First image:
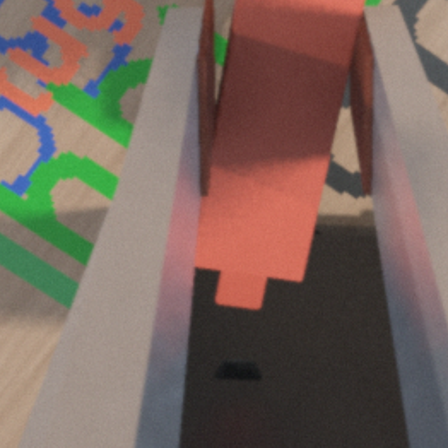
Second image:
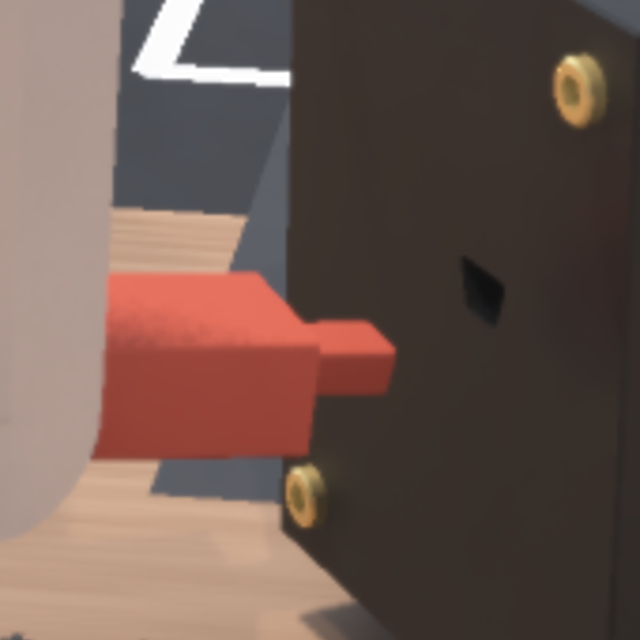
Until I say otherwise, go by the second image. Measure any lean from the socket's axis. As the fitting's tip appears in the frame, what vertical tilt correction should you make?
Tip tilted up
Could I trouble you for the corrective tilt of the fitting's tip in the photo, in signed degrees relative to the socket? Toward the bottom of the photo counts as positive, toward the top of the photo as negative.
-9.9°
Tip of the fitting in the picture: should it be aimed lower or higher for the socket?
higher
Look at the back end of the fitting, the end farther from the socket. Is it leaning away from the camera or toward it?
Away
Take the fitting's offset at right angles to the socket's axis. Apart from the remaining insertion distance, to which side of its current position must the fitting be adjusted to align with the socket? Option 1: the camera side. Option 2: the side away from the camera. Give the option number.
1
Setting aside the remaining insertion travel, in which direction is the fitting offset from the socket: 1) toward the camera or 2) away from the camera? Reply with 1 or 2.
2
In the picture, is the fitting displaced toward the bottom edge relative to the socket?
Yes
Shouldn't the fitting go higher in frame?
Yes
